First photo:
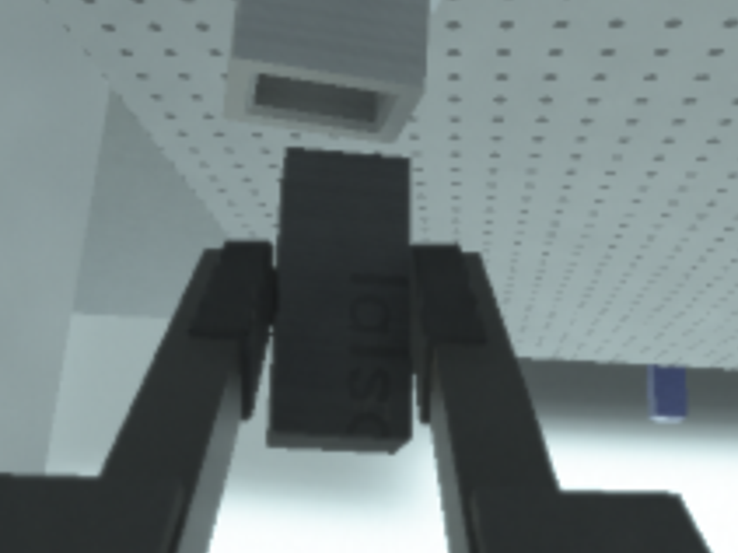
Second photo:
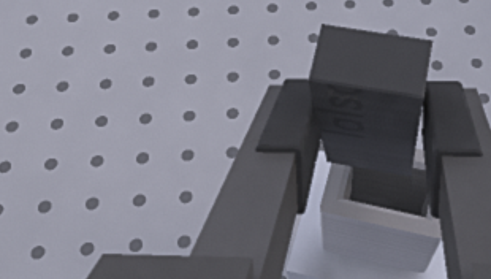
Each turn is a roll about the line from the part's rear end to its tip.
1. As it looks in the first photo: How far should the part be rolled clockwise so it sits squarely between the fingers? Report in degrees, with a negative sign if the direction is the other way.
-9
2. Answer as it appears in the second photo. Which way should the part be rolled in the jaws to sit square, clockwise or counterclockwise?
Counterclockwise
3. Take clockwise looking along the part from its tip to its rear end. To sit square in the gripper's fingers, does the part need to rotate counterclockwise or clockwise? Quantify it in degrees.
Clockwise, 9°
